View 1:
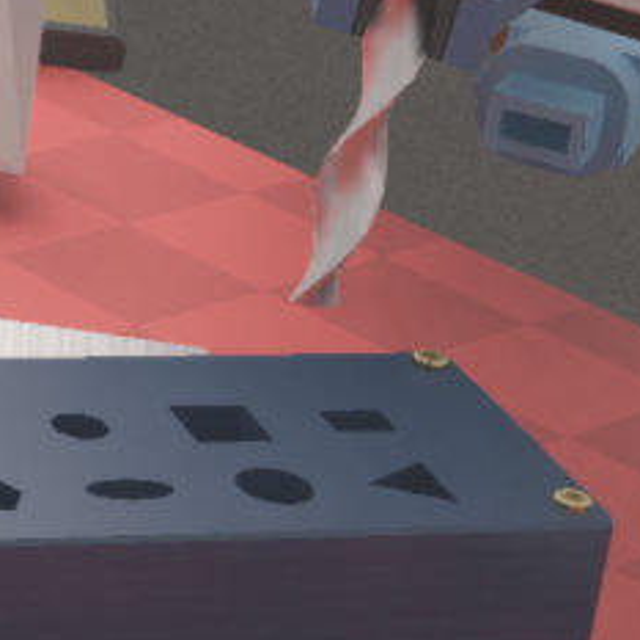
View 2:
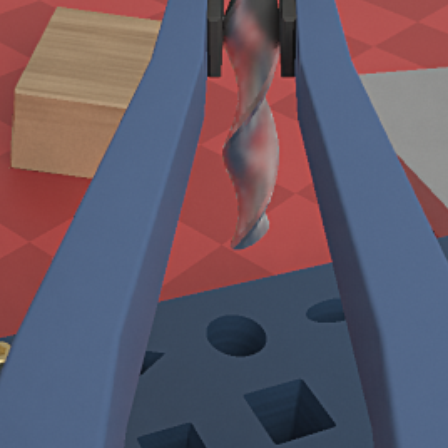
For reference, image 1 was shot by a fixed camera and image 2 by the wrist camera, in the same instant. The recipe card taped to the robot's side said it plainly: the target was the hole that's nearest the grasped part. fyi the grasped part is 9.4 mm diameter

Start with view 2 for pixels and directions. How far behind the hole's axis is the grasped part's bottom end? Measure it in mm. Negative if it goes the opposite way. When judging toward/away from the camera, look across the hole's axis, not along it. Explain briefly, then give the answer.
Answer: View 2: leading end at [250, 234], hole at [236, 335]
View 1: leading end at [313, 301], hole at [274, 485]
Let g be the gap along the axis, d the offset away from view 2's camera, and s the offset to the right in view 2
s ≈ -0.4 mm
In view 2 it looks 16.5 mm out along the axis: 0.77 g + 0.64 d = 16.5
In view 1 it looks 25.8 mm out along the axis: 0.91 g - 0.41 d + 0.04 s = 25.8
Solving: g = 25.9 mm, d = -5.4 mm
Answer: -5.4
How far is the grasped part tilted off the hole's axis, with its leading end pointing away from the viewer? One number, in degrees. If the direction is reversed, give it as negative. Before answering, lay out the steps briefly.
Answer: If it were straight, the grasped part would be seen about 55° from end-on
It's seen about 48° from end-on
Its upper end leans 55 - 48 = 7° toward the viewer, so its leading end points away from the viewer
Answer: 7
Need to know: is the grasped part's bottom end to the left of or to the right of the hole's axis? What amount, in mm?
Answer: left, 0.4 mm
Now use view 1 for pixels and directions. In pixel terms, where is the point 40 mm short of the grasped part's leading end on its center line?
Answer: [399, 29]
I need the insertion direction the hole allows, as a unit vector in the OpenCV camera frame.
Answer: [-0.12, 0.94, 0.31]
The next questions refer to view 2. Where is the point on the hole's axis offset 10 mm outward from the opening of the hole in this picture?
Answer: [243, 290]
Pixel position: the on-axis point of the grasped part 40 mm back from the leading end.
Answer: [251, 34]
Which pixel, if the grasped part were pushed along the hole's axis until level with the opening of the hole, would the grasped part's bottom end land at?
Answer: [231, 355]
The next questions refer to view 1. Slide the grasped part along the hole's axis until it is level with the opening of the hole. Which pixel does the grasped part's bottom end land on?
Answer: [284, 471]
